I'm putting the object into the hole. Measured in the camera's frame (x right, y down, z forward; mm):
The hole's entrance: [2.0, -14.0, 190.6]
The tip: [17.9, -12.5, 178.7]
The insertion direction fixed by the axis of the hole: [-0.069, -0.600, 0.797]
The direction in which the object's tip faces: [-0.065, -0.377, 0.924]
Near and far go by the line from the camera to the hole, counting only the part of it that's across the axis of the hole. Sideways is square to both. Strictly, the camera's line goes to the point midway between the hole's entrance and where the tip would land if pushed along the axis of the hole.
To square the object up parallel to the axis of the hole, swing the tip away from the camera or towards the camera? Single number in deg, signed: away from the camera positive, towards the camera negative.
-14
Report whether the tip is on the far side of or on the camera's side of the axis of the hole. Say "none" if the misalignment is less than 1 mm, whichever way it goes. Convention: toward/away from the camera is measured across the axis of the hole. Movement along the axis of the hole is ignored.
Camera's side
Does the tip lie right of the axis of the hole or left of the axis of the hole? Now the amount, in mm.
Right, 16 mm
